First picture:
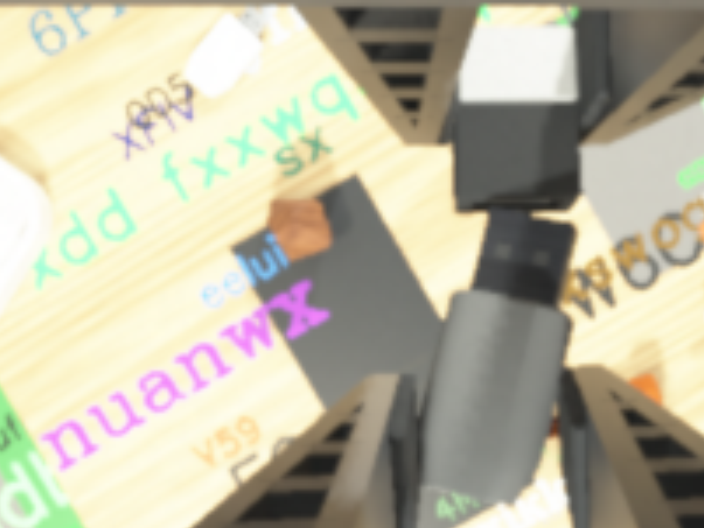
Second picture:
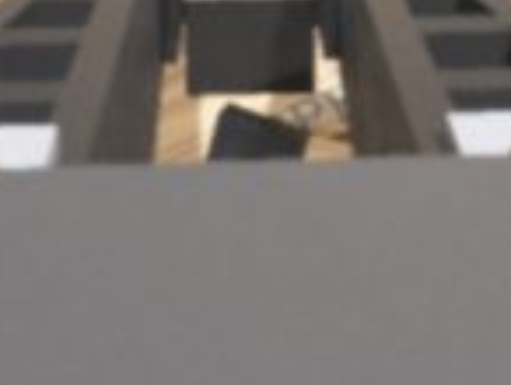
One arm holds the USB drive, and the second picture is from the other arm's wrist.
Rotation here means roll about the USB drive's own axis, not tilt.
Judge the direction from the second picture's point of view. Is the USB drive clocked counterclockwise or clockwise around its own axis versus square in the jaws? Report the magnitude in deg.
12° clockwise
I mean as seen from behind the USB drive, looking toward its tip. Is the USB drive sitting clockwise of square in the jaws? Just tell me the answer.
No
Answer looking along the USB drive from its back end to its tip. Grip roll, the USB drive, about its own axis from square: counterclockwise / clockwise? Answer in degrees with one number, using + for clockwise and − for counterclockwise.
-12
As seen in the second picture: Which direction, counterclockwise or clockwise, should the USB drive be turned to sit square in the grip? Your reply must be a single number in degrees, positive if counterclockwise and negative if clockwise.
12
